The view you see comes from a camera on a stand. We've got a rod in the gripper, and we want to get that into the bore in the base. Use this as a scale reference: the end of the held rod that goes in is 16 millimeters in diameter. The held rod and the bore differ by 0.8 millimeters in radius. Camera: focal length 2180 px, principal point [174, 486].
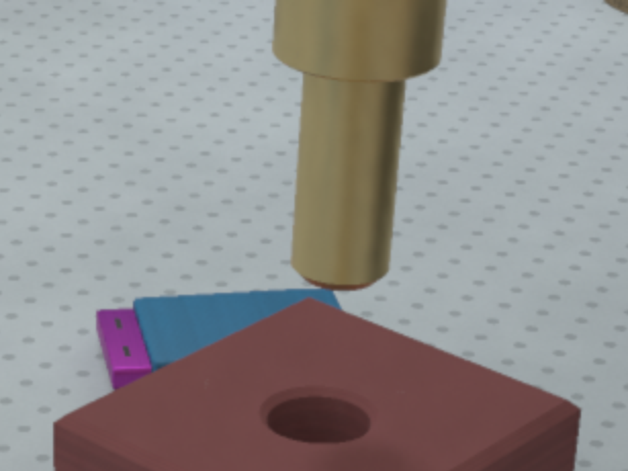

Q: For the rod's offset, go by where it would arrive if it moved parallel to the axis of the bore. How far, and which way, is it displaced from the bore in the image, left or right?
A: 2.1 mm right
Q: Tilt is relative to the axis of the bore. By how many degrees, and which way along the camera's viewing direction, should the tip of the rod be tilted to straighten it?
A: 2° away from the camera
